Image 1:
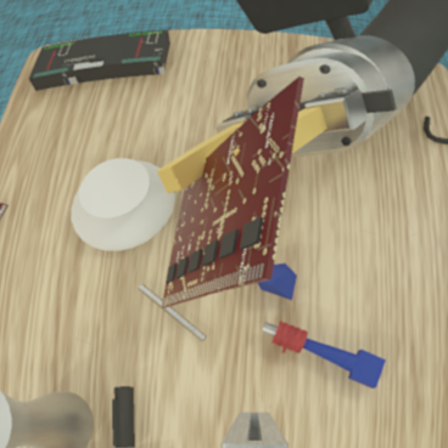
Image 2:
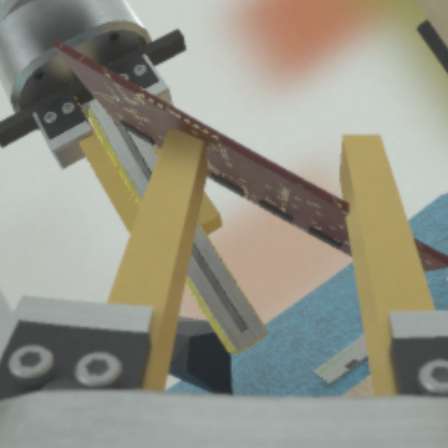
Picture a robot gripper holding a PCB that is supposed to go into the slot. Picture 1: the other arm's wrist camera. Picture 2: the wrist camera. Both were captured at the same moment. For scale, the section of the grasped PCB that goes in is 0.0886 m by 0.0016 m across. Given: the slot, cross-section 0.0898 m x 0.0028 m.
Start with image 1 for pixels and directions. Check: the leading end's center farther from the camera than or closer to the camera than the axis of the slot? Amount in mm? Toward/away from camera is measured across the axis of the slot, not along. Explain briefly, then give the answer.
Leading end at [200, 296], slot at [254, 421]
Gap along the axis ≈ 39.2 mm
Pushed straight in, it lands at [199, 418]
Its miss has a component of 3.5 px farther from the camera
Scale that way ≈ 0.24 px/mm
Offset = 3.5 / 0.24 = 14.6 mm
Final answer: Farther, 14.6 mm

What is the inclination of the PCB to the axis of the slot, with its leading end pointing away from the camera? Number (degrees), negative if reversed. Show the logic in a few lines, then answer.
If it were straight, the PCB would be seen about 102° from end-on
It's seen about 99° from end-on
Its tail end leans 102 - 99 = 3° closer to the camera, so its leading end points farther from the camera
Final answer: 3

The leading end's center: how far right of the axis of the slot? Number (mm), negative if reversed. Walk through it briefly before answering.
Leading end at [200, 296], slot at [254, 421]
Gap along the axis ≈ 39.2 mm
Pushed straight in, it lands at [199, 418]
Its miss has a component of 55.0 px left
Scale that way ≈ 3.3 px/mm
Offset = 55.0 / 3.3 = 16.7 mm
Final answer: -16.7

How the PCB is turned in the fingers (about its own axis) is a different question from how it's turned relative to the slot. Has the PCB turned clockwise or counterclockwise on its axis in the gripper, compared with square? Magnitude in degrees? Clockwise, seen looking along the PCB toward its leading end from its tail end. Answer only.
Clockwise, 28 deg

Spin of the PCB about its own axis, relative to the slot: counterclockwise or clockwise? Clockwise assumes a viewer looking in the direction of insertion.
Counterclockwise

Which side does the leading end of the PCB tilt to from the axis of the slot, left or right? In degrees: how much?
Left, 8 deg
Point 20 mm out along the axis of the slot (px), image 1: [255, 352]
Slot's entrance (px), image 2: [172, 215]
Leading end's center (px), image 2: [251, 199]
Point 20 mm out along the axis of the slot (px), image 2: [172, 203]
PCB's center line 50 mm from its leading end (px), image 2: [244, 161]
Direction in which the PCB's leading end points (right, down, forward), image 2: [-0.03, 0.30, 0.95]
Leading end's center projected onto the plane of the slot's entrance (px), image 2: [238, 223]
